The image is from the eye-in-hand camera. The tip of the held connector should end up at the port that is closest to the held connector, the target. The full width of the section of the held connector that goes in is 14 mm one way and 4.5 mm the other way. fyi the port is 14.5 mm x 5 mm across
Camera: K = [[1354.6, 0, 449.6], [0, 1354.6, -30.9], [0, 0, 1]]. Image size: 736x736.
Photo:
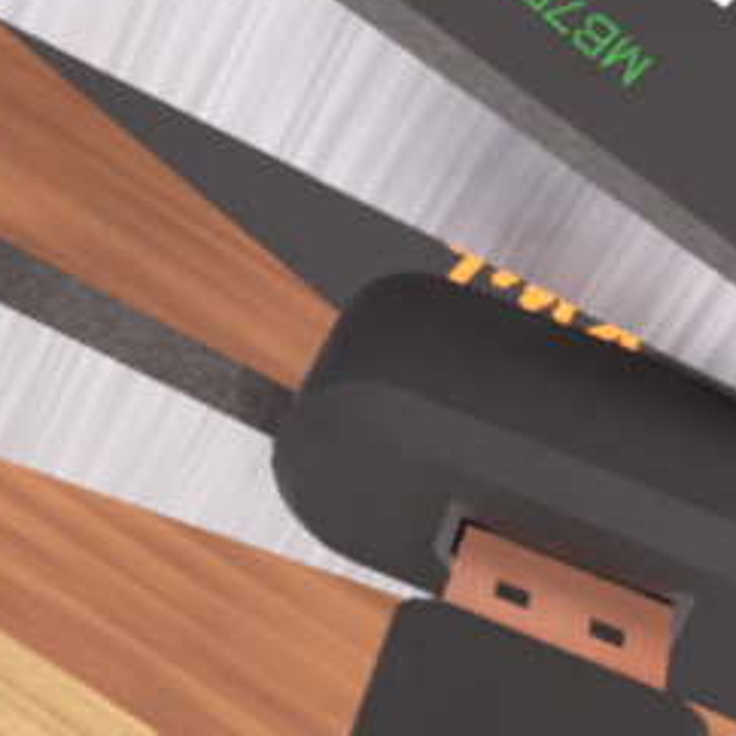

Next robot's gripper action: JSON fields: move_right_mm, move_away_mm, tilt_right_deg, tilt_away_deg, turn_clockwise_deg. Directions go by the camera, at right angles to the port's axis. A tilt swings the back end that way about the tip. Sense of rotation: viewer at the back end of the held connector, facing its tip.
{"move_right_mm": -0.2, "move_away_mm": 0.1, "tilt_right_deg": 0, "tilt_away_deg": 0, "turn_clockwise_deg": 0}
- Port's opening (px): (556,586)
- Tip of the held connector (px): (559,587)
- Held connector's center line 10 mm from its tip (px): (532,715)
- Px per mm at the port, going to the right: 15.5
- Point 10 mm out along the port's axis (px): (528,713)
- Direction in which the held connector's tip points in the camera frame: [0.23, -0.33, 0.91]

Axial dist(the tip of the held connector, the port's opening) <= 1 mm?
Yes
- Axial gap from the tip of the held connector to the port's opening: 0.2 mm
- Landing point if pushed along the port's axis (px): (560,585)
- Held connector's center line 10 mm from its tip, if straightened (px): (531,715)
